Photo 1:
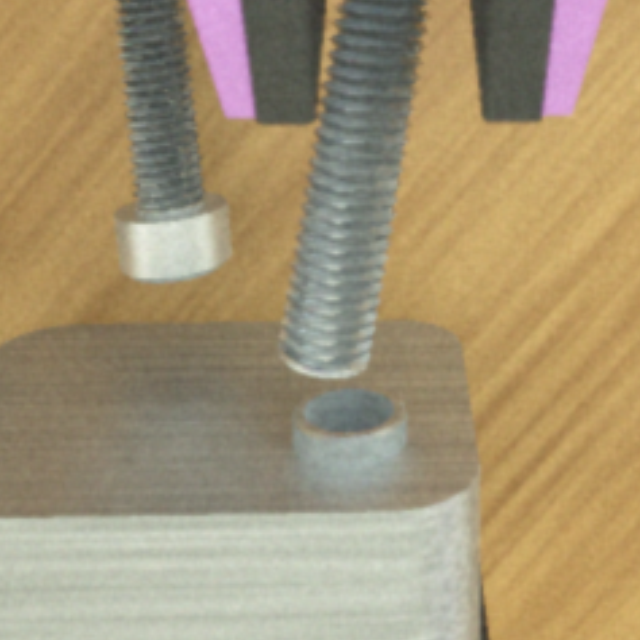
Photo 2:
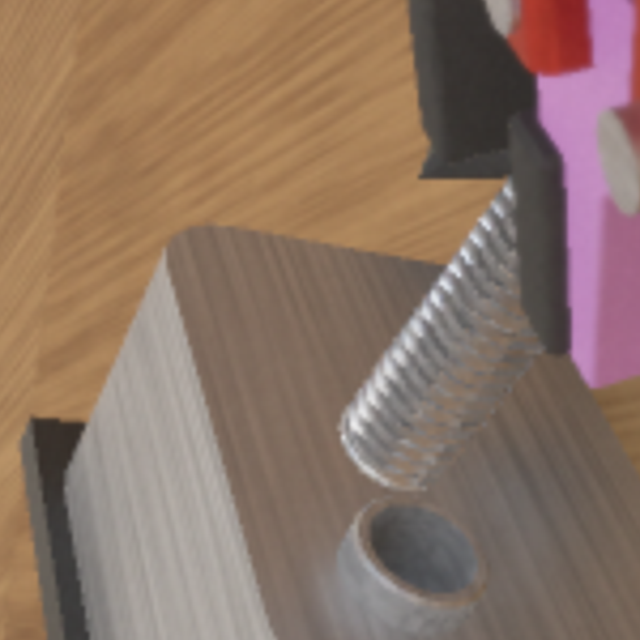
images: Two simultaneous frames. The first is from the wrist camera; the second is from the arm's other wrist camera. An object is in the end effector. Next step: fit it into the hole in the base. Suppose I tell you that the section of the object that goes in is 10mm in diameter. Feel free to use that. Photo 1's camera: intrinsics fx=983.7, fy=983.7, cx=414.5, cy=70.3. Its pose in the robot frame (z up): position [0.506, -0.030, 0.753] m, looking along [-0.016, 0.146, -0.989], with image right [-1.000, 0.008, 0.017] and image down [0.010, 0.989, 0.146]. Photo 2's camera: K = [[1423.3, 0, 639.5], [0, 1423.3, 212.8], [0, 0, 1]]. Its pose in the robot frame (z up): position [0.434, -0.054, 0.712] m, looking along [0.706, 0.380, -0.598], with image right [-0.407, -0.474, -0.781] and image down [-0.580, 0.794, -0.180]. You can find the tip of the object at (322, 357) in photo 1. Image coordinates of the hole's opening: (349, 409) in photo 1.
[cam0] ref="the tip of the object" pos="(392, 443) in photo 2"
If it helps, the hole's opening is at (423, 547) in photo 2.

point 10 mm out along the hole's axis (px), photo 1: (347, 326)
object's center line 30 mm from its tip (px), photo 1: (370, 81)
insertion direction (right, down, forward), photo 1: [0.01, 0.99, 0.15]
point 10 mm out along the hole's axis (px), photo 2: (473, 463)
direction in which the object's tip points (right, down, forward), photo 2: [-0.53, 0.68, 0.51]
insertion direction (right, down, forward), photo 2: [-0.47, 0.79, 0.38]
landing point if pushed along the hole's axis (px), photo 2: (347, 524)
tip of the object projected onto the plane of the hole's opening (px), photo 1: (324, 440)

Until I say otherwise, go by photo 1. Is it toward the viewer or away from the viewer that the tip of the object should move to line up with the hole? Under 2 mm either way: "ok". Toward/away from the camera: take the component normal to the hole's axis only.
away

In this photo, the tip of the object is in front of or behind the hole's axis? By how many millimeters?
in front, 6.5 mm

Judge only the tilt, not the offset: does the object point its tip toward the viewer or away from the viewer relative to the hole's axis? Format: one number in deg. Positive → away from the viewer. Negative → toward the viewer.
1.2

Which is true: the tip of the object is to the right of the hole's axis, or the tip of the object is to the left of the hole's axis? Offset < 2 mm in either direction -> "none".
left

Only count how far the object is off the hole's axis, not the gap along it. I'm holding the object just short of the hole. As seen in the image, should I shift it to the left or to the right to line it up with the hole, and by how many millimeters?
To the right, 2.8 mm

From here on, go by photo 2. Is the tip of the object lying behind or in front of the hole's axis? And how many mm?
in front, 2.2 mm
